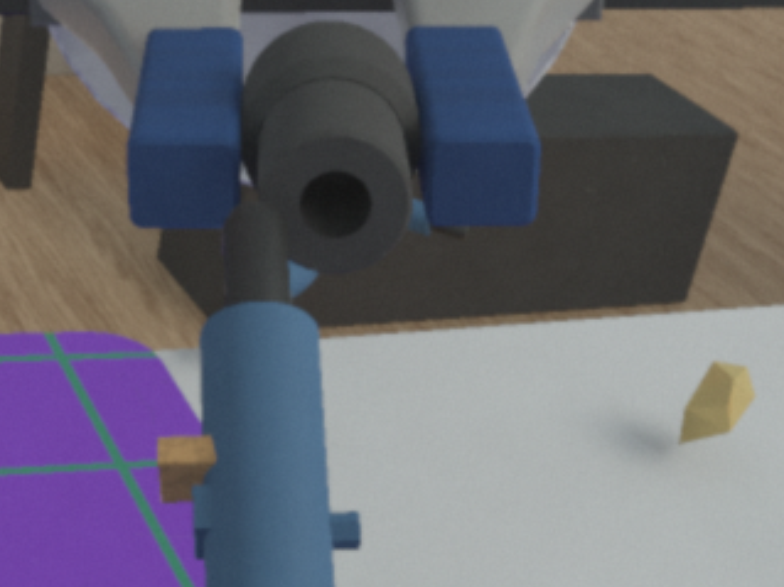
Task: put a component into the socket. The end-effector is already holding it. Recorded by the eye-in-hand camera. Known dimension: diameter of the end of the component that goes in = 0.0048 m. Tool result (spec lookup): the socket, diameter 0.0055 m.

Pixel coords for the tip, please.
x=254, y=216
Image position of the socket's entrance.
x=335, y=204
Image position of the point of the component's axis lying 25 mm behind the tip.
x=266, y=508
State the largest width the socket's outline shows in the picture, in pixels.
72 px
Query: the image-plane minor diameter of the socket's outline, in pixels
67 px
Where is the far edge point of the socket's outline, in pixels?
x=336, y=238
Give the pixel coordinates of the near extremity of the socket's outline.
x=334, y=170
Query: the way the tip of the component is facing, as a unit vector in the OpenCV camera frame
[-0.04, -0.84, 0.54]
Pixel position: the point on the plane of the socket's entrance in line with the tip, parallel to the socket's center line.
x=254, y=202
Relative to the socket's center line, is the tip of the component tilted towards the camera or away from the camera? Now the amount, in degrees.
Towards, 29°
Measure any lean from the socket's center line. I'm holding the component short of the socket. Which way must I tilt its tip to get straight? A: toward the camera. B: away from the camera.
B
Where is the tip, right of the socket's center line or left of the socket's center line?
Left
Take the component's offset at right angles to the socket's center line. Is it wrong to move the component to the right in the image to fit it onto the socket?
No
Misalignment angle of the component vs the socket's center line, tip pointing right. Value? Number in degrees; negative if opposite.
-1
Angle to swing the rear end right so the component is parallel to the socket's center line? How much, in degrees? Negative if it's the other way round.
-1
